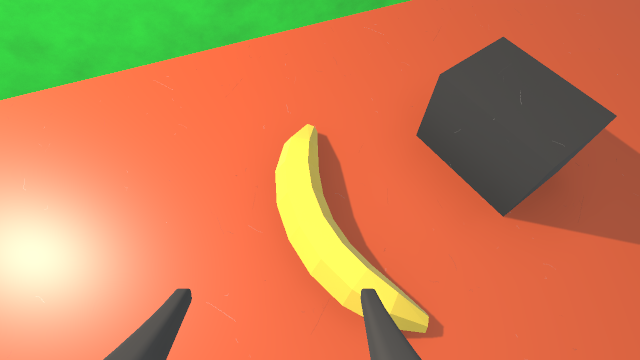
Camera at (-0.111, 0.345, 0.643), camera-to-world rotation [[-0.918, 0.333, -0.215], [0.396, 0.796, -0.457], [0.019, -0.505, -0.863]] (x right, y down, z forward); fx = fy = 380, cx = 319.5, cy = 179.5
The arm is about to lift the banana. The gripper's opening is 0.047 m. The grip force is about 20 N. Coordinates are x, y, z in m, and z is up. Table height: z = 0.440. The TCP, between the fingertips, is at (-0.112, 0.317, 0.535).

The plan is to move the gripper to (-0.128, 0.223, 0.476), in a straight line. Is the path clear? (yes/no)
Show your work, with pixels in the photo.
Path of the gripper's tip: (276, 294) to (251, 146)
Height above the table: 0.095 m to 0.036 m
Nothing is in the way.
Answer: yes

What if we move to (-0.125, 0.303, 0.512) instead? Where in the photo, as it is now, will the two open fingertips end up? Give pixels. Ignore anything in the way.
(236, 258) and (368, 258)

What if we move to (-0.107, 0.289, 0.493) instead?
(189, 260) and (305, 260)

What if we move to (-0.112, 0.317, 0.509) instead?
(212, 313) and (352, 313)

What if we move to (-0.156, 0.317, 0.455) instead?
(325, 299) and (422, 299)

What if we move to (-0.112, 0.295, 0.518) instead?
(189, 246) and (326, 246)

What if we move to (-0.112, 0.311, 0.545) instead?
(175, 262) and (354, 262)
